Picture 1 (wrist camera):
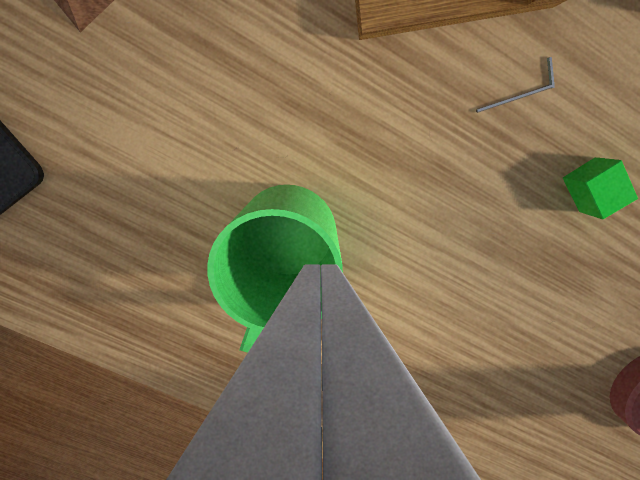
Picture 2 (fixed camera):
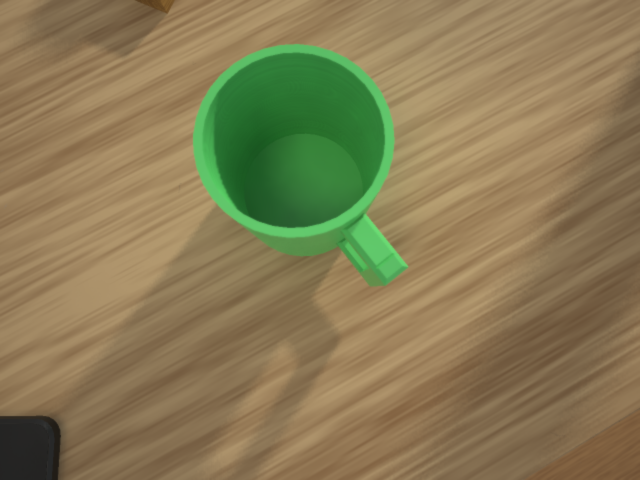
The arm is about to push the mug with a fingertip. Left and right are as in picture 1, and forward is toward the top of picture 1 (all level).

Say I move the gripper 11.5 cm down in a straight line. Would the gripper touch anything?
Yes.
